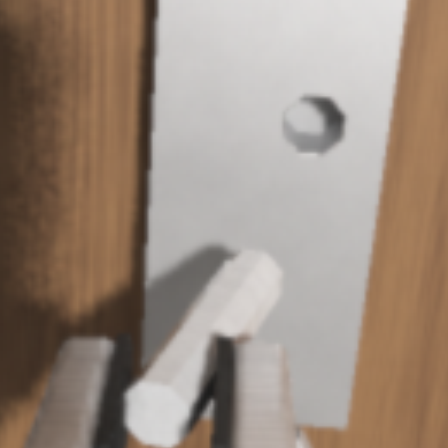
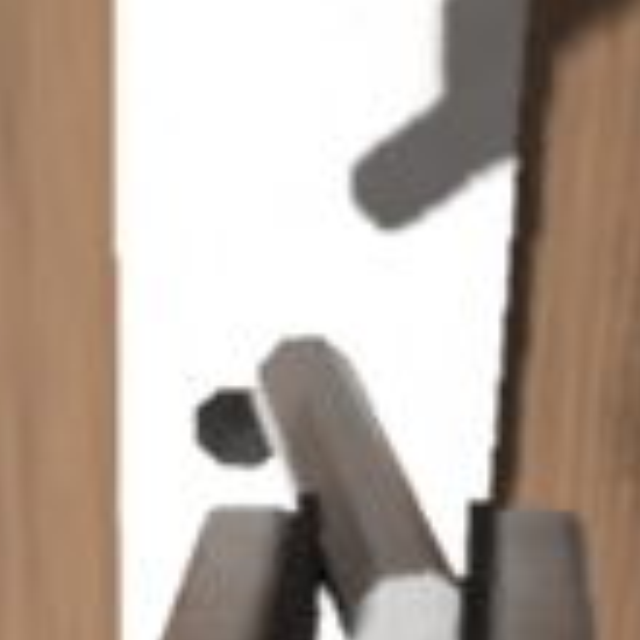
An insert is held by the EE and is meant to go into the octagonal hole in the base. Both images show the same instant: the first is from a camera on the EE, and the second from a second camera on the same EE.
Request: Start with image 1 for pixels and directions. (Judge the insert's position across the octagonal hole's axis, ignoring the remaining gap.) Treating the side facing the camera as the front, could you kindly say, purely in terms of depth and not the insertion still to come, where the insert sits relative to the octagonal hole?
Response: Behind it
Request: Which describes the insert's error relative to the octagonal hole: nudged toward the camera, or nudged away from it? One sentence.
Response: It's nudged away from the camera.
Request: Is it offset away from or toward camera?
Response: Away
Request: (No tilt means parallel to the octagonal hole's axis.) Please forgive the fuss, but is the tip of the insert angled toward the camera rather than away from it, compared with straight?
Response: No
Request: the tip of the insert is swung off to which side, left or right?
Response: right
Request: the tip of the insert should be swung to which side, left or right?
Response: left
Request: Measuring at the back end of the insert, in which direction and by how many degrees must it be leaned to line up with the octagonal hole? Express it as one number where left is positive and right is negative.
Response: -17°
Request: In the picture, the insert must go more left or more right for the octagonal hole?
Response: More right
